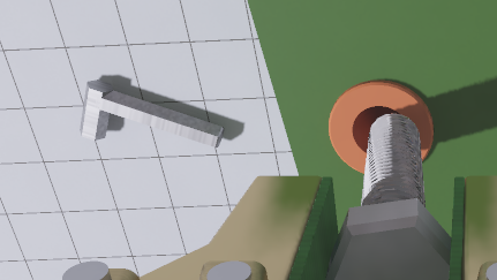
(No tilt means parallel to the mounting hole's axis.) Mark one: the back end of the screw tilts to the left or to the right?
right
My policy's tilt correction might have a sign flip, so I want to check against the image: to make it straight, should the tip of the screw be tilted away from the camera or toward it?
The tip should be tilted toward the camera.
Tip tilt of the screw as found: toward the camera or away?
As found, the tip is tilted 8.7° away from the camera.
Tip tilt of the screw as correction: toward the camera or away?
As correction, the tip should be tilted 8.7° toward the camera.
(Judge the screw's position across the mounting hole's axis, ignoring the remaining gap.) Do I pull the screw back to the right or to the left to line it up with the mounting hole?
left
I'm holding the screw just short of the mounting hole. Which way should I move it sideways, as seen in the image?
Left.
